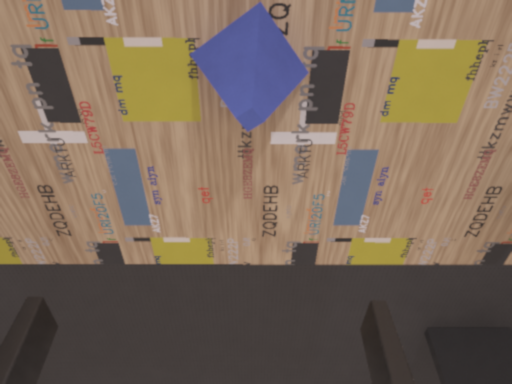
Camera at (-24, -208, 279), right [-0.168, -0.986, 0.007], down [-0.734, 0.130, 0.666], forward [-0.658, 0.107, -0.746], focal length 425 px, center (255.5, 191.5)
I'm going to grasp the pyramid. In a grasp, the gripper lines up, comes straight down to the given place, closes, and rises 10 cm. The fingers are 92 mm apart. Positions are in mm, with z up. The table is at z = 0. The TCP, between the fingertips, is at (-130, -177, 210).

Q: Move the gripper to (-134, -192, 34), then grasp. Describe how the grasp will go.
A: It slips out as the fingers close.
